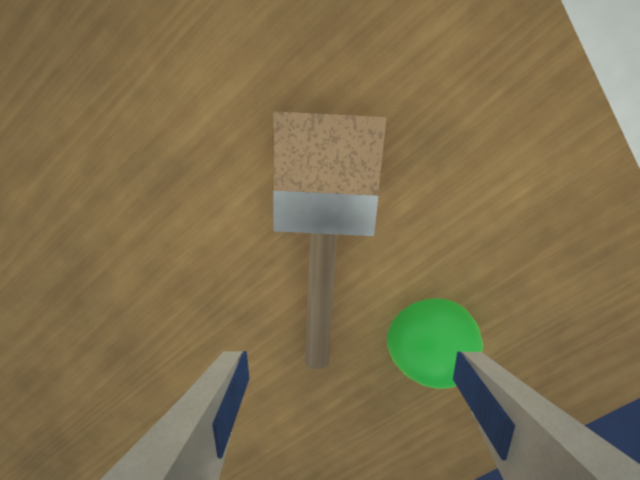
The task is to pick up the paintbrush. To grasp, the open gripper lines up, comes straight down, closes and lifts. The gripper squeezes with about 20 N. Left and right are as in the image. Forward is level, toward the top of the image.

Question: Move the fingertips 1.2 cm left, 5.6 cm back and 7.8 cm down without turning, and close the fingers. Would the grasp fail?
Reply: Yes.
